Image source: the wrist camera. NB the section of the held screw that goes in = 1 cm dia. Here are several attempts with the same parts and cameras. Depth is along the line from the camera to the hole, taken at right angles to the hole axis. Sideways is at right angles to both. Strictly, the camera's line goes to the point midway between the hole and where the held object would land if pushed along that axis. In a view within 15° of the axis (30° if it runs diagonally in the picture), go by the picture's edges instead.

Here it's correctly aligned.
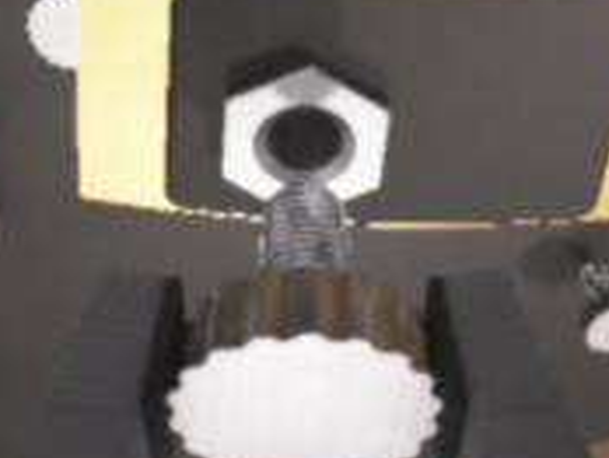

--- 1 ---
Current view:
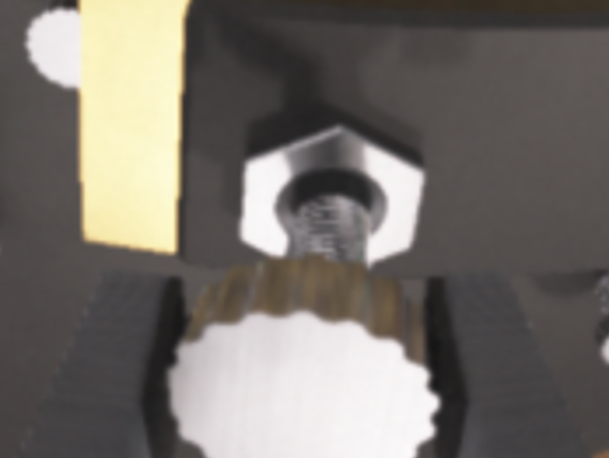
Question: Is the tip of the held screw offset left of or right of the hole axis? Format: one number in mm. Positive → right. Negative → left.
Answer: 0.0

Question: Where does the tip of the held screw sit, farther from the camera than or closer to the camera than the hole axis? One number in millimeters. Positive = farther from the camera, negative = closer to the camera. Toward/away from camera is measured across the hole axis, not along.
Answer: +0.1

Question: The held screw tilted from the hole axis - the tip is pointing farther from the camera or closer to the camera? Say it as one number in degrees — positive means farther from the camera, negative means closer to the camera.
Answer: +8

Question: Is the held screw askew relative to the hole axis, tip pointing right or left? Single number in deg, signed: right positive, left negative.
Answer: +6
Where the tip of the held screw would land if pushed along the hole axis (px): [331, 209]

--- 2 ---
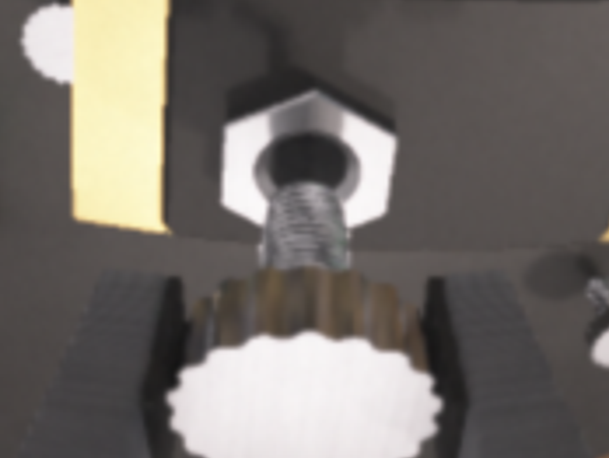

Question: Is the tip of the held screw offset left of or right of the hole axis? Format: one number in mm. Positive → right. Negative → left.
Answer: -0.3

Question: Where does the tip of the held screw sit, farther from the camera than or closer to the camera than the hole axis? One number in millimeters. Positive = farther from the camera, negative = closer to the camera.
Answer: -0.3

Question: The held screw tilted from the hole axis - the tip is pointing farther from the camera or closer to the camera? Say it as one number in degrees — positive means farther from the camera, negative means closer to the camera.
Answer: 0

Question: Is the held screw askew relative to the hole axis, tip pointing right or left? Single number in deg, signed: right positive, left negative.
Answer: 0
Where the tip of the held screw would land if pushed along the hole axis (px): [305, 172]

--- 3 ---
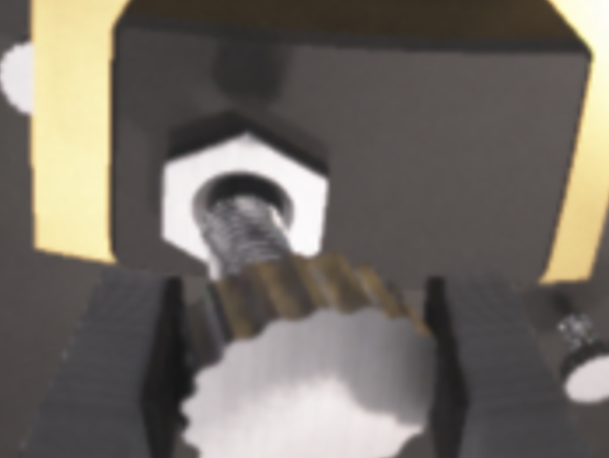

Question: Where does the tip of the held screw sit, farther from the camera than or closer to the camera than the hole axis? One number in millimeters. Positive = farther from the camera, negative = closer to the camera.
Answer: -6.0

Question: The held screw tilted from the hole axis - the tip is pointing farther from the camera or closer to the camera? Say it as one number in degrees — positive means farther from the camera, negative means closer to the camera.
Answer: +6

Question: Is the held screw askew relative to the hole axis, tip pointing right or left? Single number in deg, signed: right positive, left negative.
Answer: -15
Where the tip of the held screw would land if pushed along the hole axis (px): [245, 177]

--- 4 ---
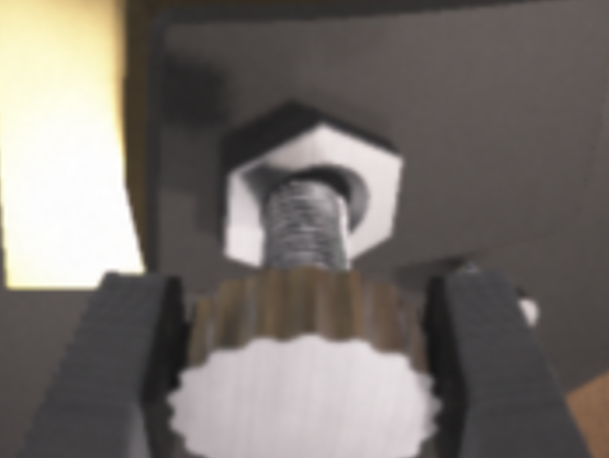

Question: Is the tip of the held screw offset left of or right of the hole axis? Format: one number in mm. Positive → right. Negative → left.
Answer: -1.2

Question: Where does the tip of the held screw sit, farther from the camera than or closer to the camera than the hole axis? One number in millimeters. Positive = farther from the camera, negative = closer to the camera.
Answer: -2.0

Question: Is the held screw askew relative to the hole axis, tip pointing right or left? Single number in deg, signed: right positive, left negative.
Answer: +16
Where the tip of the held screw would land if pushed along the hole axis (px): [300, 204]

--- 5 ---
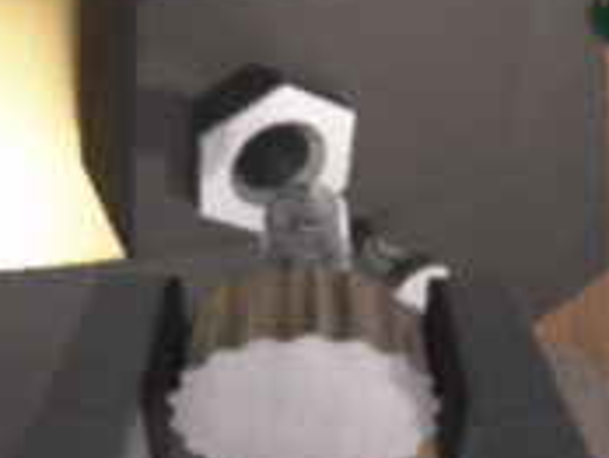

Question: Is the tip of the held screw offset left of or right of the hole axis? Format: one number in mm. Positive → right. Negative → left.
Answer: -1.6

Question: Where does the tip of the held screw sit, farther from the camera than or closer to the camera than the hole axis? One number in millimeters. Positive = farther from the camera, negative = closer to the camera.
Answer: -1.8

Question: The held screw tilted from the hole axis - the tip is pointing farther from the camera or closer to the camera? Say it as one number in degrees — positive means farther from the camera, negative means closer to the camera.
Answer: +15

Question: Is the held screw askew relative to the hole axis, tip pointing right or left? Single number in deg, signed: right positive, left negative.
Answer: +23
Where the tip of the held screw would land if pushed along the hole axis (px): [263, 164]

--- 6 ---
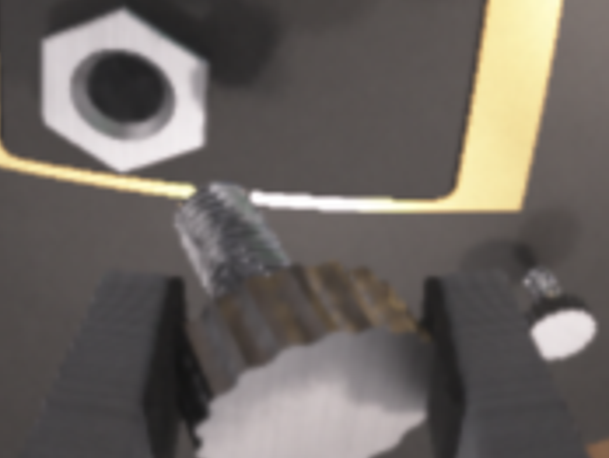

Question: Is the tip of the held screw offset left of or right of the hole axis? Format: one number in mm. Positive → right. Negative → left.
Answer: +15.2

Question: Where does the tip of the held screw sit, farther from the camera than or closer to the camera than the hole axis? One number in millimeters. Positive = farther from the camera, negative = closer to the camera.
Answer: +4.8

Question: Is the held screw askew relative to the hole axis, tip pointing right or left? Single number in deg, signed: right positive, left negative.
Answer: -21
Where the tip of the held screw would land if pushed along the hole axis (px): [223, 156]

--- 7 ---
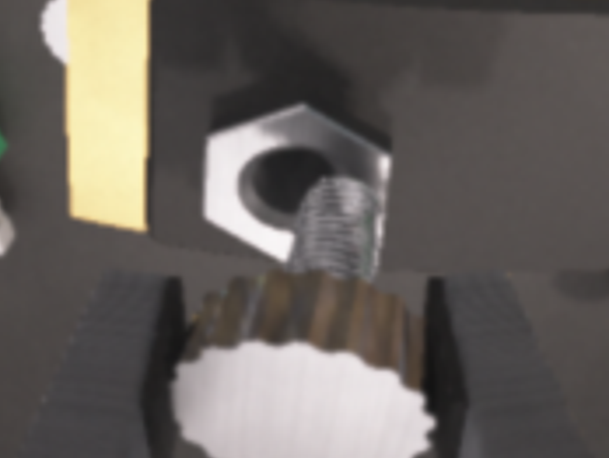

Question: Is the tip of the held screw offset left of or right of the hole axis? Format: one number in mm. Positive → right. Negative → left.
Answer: +6.0

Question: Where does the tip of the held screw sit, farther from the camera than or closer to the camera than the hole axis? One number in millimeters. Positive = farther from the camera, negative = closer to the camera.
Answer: +0.5

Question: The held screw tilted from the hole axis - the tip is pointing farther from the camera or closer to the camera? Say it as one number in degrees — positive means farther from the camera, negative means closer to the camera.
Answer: -2

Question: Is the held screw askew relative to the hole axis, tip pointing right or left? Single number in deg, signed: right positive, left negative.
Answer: +5
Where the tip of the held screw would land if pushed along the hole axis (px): [343, 198]
